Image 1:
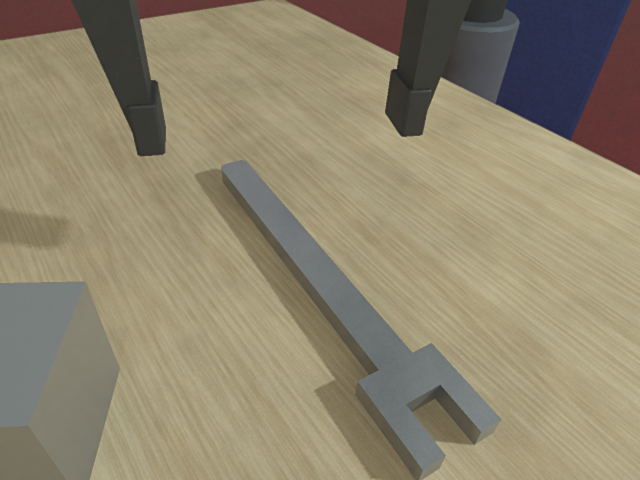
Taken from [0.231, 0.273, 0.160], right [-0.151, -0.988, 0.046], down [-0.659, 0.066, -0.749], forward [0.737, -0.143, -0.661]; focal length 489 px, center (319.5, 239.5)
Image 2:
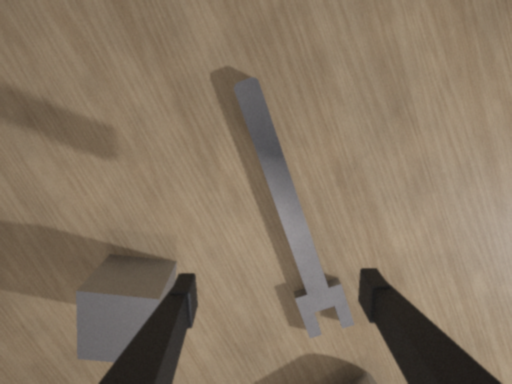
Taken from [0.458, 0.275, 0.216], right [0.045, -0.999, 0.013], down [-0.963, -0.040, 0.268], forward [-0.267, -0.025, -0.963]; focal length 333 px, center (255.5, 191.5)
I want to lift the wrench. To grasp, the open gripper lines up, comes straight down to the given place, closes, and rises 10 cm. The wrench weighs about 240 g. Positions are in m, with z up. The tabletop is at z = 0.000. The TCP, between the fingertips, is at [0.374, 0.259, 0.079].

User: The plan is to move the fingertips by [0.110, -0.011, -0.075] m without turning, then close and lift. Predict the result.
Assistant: The fingers miss it, and close on air.

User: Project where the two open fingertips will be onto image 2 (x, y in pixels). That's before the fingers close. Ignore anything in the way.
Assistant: [235, 57] and [361, 54]

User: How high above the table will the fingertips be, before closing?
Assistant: 0.004 m
